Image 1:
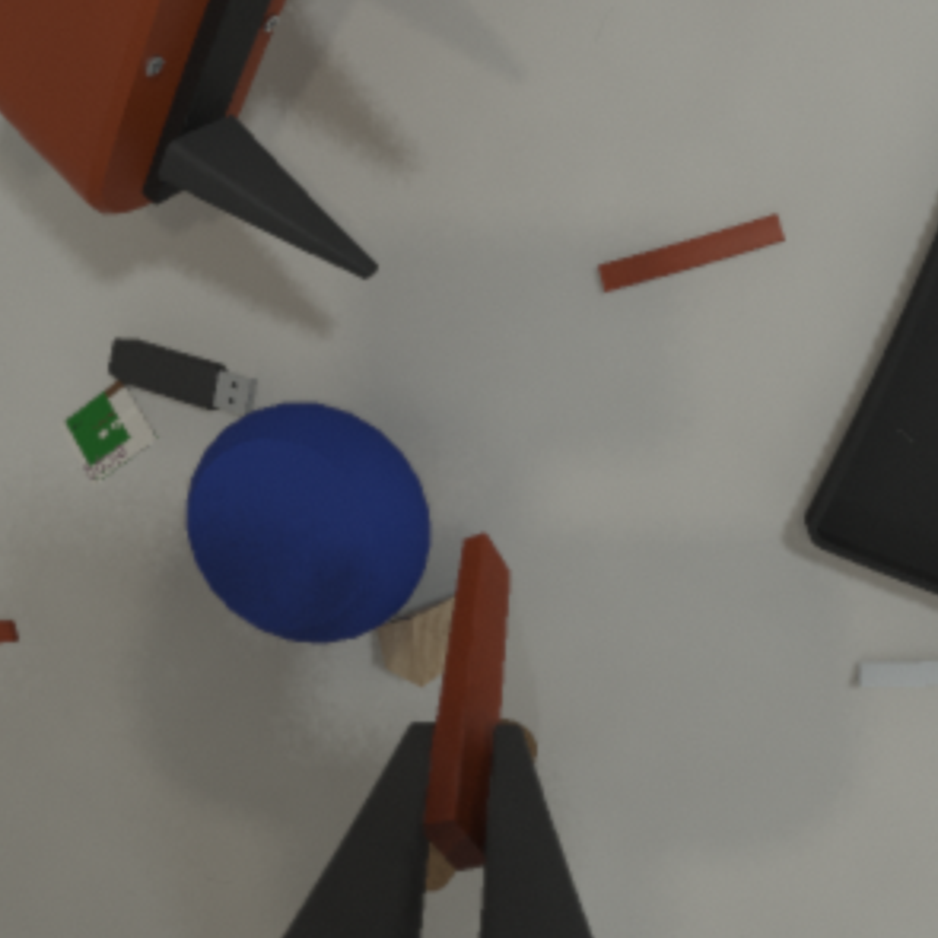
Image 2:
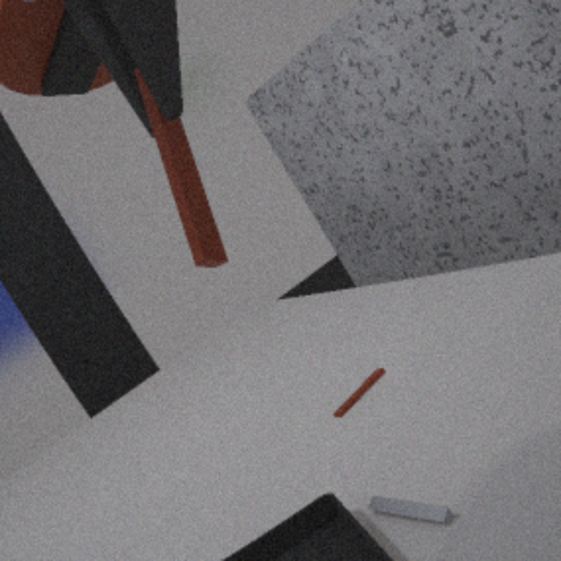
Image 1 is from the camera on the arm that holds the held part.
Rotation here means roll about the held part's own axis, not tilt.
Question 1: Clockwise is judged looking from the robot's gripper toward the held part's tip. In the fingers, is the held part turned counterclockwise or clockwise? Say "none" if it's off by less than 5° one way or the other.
counterclockwise
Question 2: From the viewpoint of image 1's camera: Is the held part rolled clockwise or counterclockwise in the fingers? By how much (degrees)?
counterclockwise, 25°
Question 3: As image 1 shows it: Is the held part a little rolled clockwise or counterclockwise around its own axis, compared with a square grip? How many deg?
counterclockwise, 25°
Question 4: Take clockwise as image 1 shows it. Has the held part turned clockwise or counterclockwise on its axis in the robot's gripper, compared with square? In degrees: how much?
counterclockwise, 25°
